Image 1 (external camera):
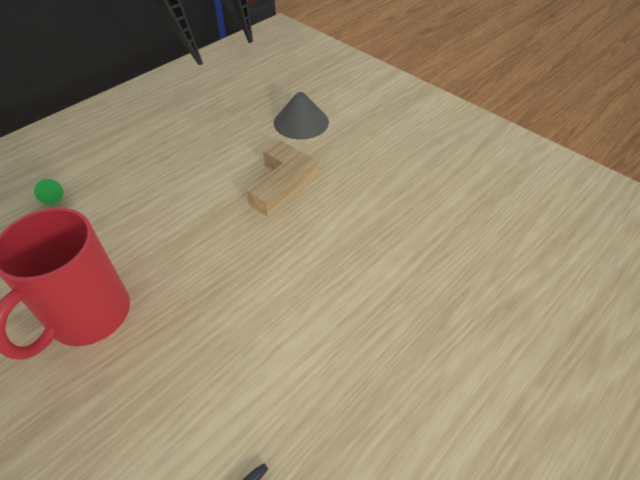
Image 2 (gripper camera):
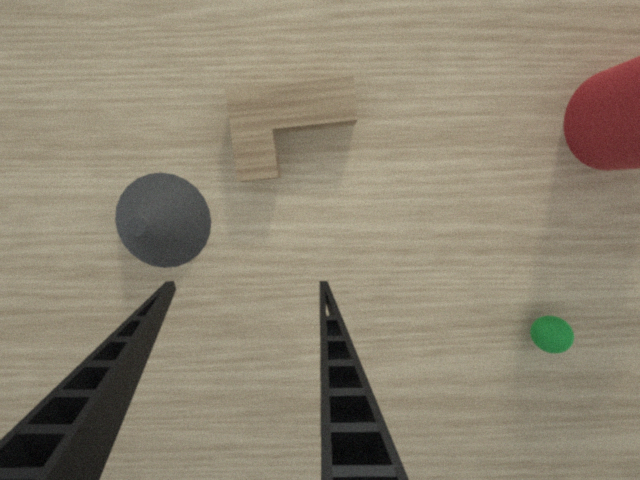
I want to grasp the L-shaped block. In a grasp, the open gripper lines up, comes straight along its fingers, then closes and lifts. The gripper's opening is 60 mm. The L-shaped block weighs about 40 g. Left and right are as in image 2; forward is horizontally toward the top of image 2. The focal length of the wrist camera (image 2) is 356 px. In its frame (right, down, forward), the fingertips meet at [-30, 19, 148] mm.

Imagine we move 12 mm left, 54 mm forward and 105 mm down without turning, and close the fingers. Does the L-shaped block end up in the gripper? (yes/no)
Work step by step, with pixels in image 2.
Open fingertips: [212, 167] and [300, 167]
Their height above the table: 14 mm
Way in: clear.
The fingers overlap it by 9 mm from their tips.
Width at the pads: 27 mm
Once gripped, the pads press on it head-on.
Weight: about 40 g
Center of mass: [283, 121]
The pads can hold that.
Answer: yes

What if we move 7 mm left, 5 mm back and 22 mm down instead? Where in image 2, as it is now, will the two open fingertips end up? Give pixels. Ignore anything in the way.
[179, 283] and [304, 283]

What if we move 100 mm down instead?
[231, 246] and [318, 246]

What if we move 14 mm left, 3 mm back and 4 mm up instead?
[137, 294] and [285, 294]

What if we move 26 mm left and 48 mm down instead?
[162, 261] and [272, 261]
